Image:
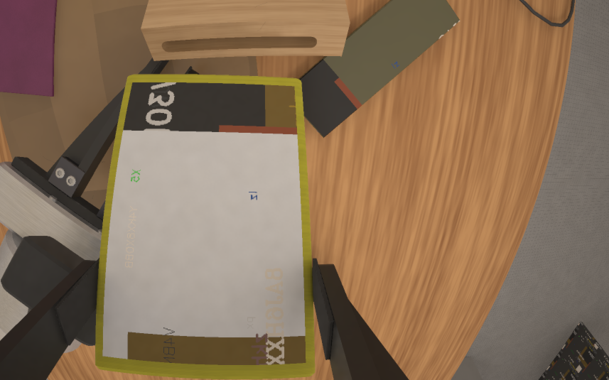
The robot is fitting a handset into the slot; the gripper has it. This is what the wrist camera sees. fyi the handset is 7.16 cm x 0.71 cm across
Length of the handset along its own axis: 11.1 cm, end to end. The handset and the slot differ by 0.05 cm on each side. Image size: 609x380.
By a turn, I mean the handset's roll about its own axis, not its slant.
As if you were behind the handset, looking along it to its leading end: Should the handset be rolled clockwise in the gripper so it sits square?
no
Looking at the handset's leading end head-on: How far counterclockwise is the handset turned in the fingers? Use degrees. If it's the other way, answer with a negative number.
6
